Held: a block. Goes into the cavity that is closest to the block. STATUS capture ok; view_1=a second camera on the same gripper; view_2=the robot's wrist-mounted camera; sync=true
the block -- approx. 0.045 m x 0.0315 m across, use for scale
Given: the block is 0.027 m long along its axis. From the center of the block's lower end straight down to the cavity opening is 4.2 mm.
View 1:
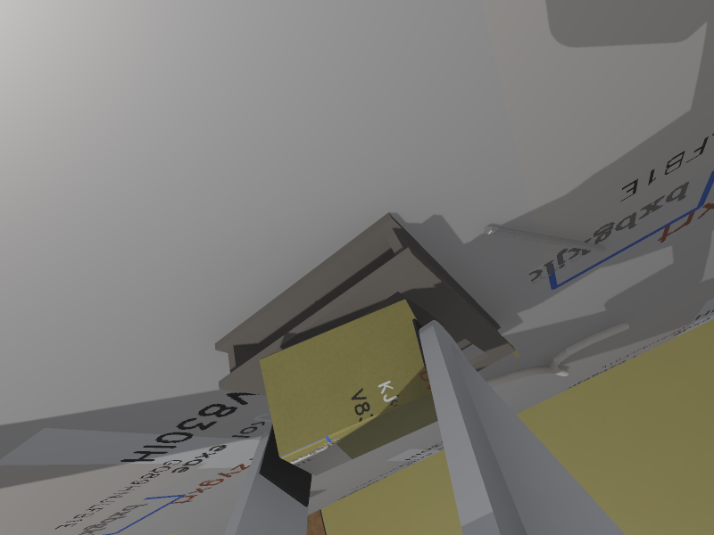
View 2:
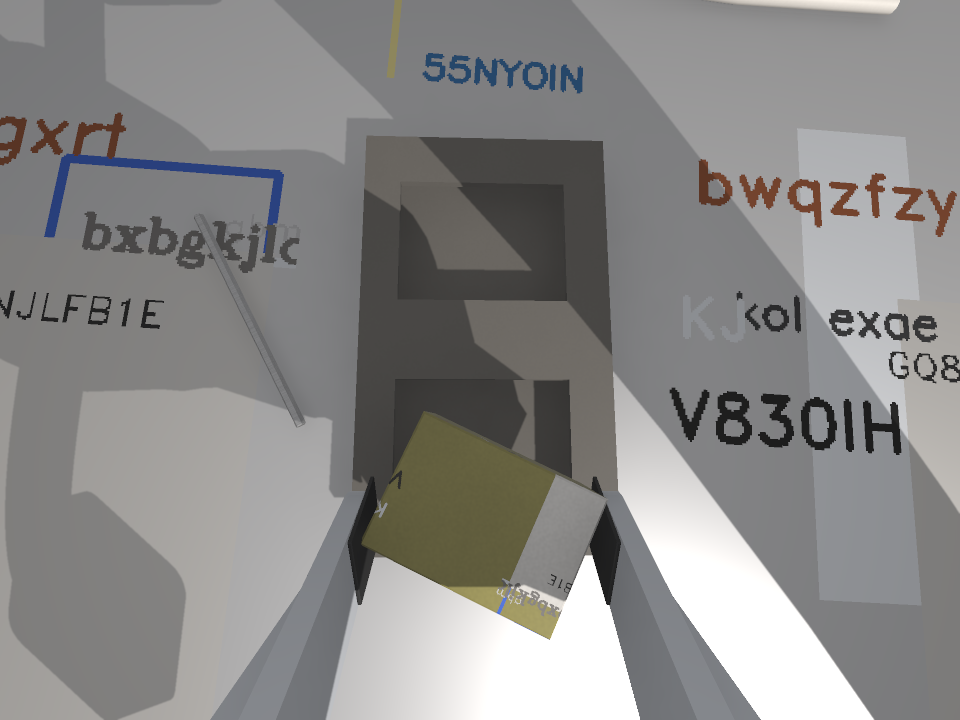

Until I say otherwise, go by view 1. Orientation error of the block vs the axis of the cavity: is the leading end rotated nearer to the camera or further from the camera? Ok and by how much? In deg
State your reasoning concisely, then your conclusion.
If it were straight, the block would be seen about 65° from end-on
It's seen about 64° from end-on
Its back end leans 65 - 64 = 1° nearer to the camera, so its leading end points further from the camera
=> 1 degree further

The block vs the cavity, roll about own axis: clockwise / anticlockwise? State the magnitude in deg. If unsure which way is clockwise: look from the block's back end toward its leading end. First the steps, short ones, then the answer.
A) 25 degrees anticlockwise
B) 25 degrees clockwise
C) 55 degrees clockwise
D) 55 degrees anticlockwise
Across its leading end, its midline runs from (279, 377) to (406, 323)
Matched to the cavity, that would run from (294, 384) to (398, 311)
So it's rolled about 25° clockwise
=> B

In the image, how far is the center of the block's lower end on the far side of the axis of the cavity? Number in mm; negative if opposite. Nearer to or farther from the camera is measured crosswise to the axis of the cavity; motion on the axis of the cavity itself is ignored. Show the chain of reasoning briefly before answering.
Leading end at (343, 349), cavity at (363, 348)
Gap along the axis ≈ 4.2 mm
Pushed straight in, it lands at (340, 338)
Its miss has a component of 17.0 px nearer to the camera
Scale that way ≈ 1.29 px/mm
Offset = 17.0 / 1.29 = 13.2 mm
=> -13.2

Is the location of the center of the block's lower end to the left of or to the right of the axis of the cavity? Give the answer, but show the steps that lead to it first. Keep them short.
Leading end at (343, 349), cavity at (363, 348)
Gap along the axis ≈ 4.2 mm
Pushed straight in, it lands at (340, 338)
Its miss has a component of 19.4 px to the left
Scale that way ≈ 2.92 px/mm
Offset = 19.4 / 2.92 = 6.6 mm
=> Left

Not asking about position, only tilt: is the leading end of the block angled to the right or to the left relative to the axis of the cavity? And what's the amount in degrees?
2 degrees left

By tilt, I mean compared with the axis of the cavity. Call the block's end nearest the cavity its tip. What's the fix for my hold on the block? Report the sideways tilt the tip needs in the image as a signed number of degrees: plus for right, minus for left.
2°

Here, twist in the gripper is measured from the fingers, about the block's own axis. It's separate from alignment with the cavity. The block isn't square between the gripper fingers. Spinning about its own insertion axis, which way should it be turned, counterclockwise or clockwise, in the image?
counterclockwise

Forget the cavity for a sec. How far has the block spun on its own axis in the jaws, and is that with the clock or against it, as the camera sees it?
25 degrees with the clock
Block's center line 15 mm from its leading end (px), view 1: (360, 393)
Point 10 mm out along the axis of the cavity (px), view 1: (373, 373)
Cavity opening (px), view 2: (482, 444)
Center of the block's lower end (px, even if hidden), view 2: (483, 499)
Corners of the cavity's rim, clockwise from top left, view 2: (395, 378), (569, 379), (573, 512), (391, 514)
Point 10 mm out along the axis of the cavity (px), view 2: (484, 446)
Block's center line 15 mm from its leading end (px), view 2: (484, 510)
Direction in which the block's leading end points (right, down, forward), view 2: [0.00, 0.14, 0.99]
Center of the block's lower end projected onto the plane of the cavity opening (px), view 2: (482, 497)

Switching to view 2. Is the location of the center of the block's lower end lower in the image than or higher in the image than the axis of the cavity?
Lower

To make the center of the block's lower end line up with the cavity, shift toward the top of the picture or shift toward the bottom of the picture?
Up
